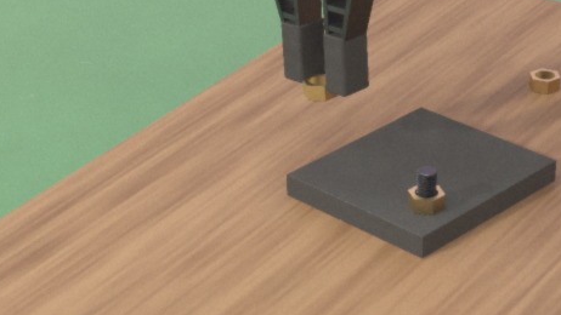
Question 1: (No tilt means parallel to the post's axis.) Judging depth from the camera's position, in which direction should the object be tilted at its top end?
Toward the camera's position
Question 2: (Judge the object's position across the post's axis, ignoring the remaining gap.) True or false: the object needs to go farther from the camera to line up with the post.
False
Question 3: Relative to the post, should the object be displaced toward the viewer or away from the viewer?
Toward the viewer
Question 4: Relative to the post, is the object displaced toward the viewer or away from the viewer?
Away from the viewer
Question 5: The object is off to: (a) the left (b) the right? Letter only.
a
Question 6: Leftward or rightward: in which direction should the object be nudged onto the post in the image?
Rightward
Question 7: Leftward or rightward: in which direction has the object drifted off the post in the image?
Leftward
